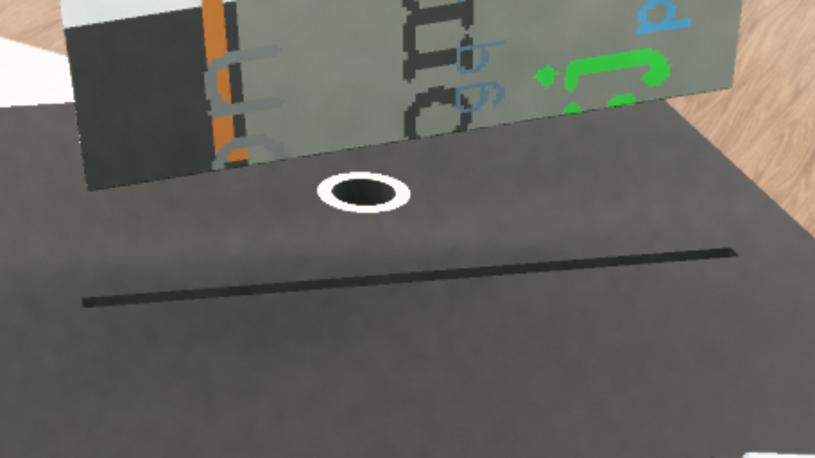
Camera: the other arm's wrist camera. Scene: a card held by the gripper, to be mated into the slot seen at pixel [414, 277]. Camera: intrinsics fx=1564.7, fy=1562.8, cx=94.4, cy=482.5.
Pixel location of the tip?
[408, 138]
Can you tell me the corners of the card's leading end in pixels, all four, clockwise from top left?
[103, 185], [711, 87], [715, 92], [104, 190]
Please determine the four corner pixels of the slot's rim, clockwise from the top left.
[89, 297], [722, 248], [731, 257], [92, 307]
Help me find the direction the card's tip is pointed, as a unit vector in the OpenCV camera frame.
[0.13, 0.80, 0.59]
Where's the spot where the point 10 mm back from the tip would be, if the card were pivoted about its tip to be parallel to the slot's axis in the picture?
[420, 20]
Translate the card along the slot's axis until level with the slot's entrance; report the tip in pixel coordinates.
[399, 231]
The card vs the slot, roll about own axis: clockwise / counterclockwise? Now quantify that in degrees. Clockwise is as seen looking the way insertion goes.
Clockwise, 2 degrees
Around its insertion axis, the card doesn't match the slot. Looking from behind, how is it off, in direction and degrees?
Clockwise by 2°
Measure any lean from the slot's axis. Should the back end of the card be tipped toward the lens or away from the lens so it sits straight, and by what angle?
Away from the lens, 2°
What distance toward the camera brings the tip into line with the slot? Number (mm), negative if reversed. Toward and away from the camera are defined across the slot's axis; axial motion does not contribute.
8
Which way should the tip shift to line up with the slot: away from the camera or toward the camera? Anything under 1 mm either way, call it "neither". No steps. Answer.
Toward
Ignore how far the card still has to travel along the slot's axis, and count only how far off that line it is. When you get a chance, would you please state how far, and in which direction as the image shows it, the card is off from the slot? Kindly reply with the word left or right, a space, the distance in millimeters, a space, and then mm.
left 2 mm
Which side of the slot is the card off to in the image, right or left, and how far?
Left, 2 mm
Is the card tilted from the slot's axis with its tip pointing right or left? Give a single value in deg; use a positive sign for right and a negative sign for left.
6
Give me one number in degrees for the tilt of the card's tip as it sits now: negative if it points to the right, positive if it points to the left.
-6°
